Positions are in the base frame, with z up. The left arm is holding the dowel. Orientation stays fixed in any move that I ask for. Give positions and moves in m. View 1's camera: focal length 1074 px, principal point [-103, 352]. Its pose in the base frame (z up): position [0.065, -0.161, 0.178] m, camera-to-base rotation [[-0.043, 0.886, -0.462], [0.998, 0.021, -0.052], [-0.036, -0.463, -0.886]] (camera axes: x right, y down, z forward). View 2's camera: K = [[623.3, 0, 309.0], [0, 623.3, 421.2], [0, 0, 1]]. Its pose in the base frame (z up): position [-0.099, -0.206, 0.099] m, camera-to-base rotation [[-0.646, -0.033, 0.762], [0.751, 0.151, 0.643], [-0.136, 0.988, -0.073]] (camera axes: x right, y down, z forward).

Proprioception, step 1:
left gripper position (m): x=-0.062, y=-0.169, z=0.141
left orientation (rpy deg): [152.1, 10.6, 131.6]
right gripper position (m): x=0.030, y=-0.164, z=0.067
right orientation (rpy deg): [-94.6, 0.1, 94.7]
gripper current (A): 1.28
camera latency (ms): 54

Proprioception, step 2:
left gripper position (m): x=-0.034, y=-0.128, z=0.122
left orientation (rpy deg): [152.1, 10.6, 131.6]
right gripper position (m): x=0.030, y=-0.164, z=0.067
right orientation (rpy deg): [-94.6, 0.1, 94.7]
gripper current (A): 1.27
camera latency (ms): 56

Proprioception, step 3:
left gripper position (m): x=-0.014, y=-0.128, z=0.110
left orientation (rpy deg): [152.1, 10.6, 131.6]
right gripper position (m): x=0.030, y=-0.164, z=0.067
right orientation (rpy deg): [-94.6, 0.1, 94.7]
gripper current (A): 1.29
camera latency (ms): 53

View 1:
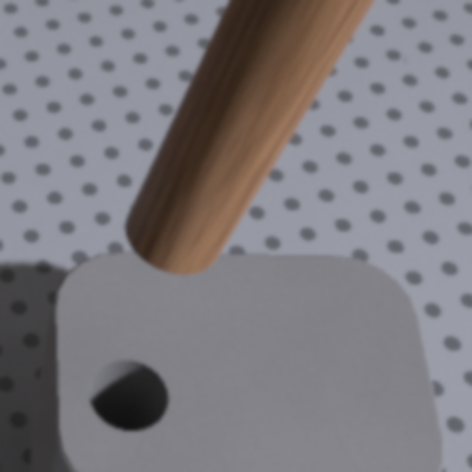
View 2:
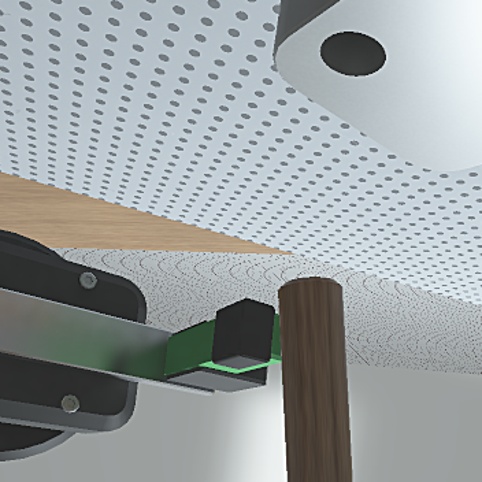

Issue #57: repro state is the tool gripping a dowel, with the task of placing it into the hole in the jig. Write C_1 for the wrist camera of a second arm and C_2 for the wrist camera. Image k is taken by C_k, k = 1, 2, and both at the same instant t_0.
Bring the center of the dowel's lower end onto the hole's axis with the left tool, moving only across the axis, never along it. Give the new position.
x=-0.015, y=-0.126, z=0.110
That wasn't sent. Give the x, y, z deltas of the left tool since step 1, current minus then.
x=0.048, y=0.041, z=-0.031
